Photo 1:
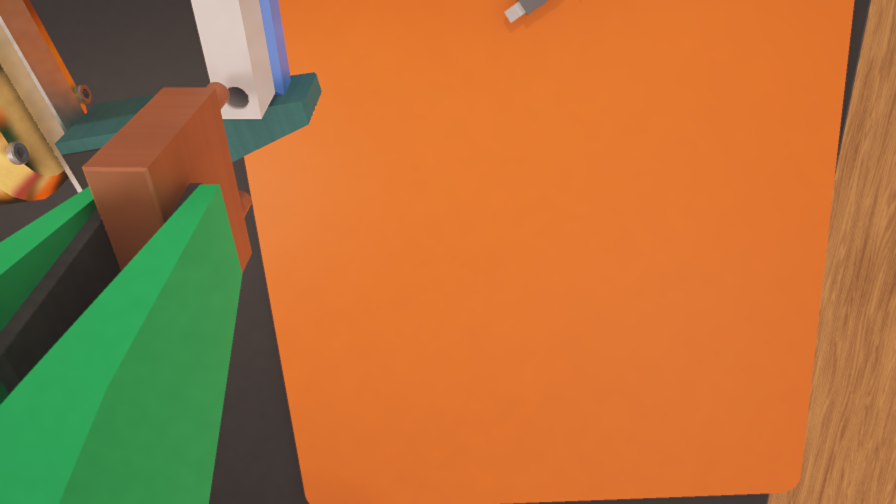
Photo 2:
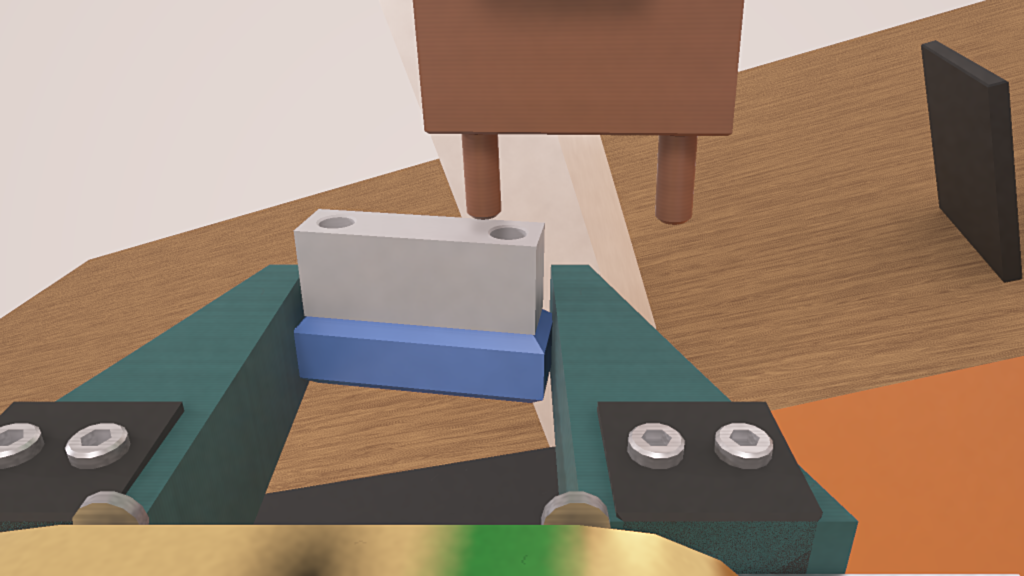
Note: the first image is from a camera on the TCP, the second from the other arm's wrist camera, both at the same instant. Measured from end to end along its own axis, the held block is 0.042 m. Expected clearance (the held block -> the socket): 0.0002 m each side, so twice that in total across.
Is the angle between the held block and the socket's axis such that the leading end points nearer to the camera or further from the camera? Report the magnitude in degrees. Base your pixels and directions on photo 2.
further, 1°
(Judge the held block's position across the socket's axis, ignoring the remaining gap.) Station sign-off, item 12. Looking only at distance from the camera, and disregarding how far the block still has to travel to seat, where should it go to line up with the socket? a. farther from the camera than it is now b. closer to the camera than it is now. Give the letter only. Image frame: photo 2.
a
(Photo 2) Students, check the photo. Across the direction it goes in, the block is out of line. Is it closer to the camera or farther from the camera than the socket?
Closer
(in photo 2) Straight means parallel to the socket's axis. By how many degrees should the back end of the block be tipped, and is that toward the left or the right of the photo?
2°, toward the right.
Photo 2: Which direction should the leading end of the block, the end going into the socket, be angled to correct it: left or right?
left
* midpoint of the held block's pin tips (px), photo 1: (230,147)
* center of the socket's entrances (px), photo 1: (223,39)
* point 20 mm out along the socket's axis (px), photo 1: (189,82)
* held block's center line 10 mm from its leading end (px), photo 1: (215,171)
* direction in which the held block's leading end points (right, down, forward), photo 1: [0.02, -0.58, 0.81]
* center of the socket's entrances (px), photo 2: (421,226)
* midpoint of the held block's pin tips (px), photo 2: (576,217)
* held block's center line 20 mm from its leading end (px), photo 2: (576,54)
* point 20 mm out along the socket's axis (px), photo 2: (413,75)
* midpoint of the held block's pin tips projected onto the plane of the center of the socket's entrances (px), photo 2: (575,242)
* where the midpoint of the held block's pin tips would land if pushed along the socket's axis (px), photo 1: (235,139)
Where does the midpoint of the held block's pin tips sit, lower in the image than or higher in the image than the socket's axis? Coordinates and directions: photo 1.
lower
